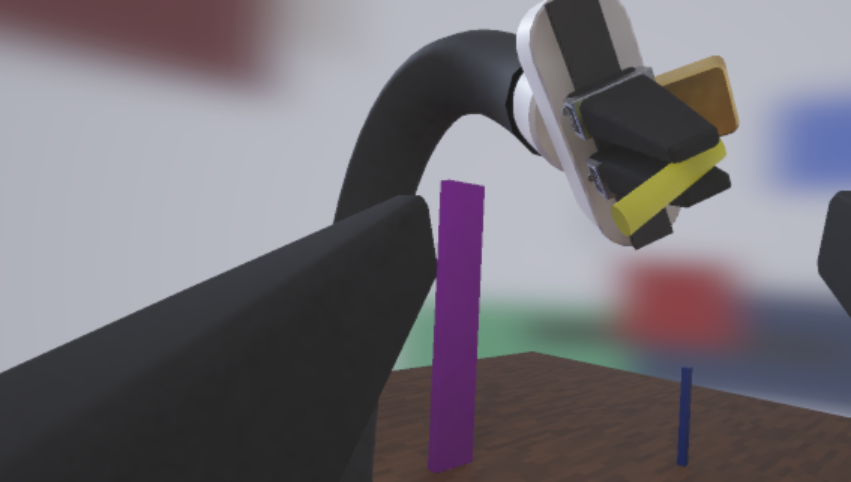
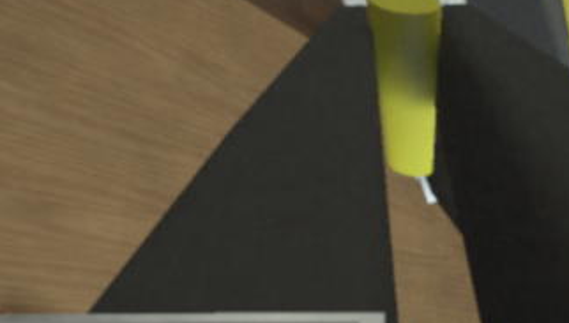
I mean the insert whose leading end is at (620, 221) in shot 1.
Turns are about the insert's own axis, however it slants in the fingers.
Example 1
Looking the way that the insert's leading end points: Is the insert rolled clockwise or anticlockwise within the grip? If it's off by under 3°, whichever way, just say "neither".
Clockwise
